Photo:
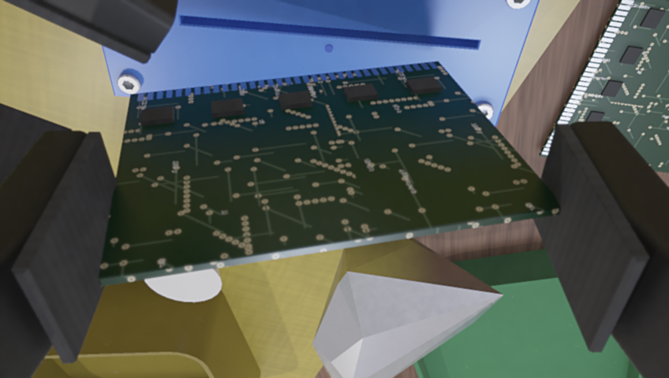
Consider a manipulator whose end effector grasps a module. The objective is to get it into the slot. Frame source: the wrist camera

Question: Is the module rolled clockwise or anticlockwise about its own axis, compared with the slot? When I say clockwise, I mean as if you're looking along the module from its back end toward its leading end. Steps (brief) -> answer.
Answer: Across its leading end, its midline runs from (137, 96) to (432, 64)
Matched to the slot, that would run from (135, 85) to (430, 74)
So it's rolled about 4° anticlockwise
Final answer: anticlockwise
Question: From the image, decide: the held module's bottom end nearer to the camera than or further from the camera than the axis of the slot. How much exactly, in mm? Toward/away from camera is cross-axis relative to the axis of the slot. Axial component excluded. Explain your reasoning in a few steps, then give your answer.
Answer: Leading end at (290, 79), slot at (330, 32)
Gap along the axis ≈ 12.6 mm
Pushed straight in, it lands at (295, 50)
Its miss has a component of 22.3 px further from the camera
Scale that way ≈ 3.68 px/mm
Offset = 22.3 / 3.68 = 6.1 mm
Final answer: further, 6.1 mm
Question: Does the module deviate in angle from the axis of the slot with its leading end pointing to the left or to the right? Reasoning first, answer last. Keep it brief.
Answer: Leading end at (290, 79)
50 mm back along its center line: (336, 214)
If it were straight, that would be at (261, 252)
The difference has a component of 68.4 px to the right
At about 6.18 px/mm, that's 68.4 / 6.18 = 11.1 mm
Its back end leans asin(11.1 / 50) = 13° that way, so its leading end points to the left
Final answer: left
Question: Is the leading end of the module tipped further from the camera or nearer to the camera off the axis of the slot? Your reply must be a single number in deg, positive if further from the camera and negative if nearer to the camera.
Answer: +11
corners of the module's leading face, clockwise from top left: (137, 92), (432, 61), (431, 67), (138, 99)
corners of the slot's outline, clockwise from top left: (183, 16), (476, 40), (473, 48), (184, 24)
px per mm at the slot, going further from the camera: 3.8
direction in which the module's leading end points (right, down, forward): [-0.20, -0.58, 0.79]
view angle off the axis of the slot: 30°
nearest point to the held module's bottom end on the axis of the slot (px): (327, 61)
